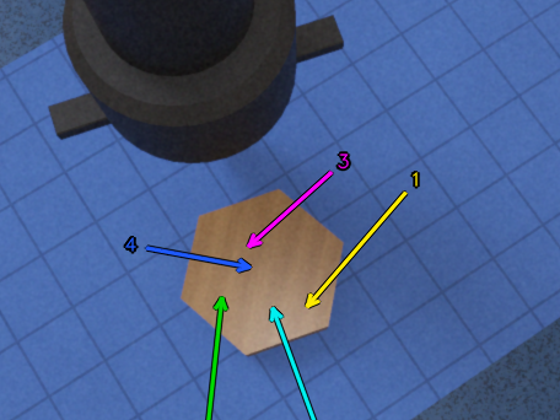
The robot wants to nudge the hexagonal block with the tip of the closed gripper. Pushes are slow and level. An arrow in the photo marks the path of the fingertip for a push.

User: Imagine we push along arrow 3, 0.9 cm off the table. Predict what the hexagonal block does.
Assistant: It slides, and turns counterclockwise by about 25° (seen from above).
